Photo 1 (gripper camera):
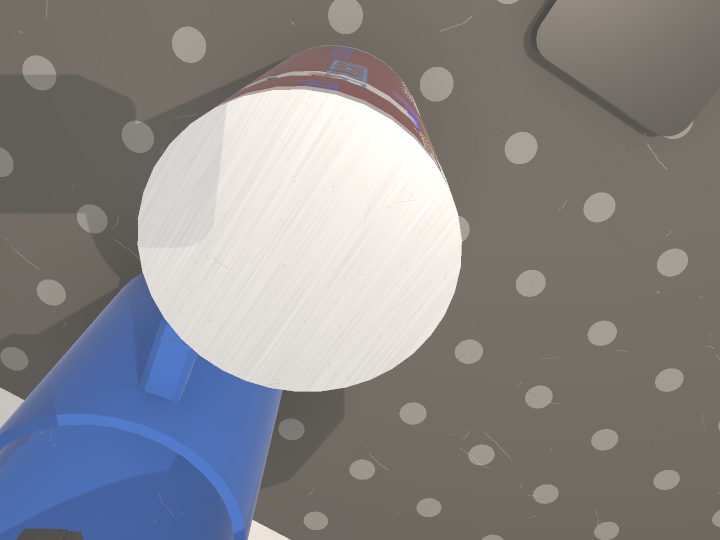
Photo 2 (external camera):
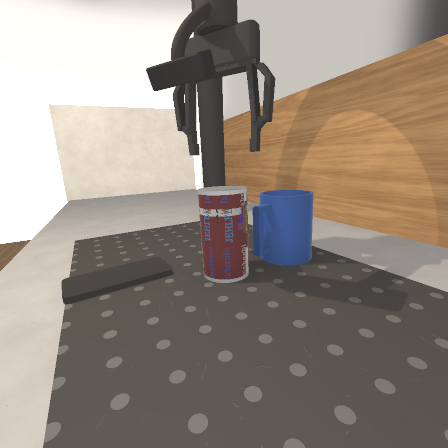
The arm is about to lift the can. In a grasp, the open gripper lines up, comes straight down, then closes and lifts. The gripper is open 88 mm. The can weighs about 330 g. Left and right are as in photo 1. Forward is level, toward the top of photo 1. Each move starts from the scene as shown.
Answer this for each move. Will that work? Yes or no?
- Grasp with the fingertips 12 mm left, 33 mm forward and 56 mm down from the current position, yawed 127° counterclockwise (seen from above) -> Yes
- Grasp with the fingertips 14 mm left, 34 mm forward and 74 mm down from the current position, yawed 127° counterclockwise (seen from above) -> Yes
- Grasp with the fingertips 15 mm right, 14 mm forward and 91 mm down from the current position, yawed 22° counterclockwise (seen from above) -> No
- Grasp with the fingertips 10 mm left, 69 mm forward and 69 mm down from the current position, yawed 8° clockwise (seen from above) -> No
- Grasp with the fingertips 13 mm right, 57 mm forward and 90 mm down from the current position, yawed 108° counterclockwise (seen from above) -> No
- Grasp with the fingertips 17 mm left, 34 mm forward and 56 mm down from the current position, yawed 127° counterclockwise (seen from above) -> Yes
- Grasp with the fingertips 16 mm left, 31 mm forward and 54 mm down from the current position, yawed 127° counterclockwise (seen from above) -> Yes
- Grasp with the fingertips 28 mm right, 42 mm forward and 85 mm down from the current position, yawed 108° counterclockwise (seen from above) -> No
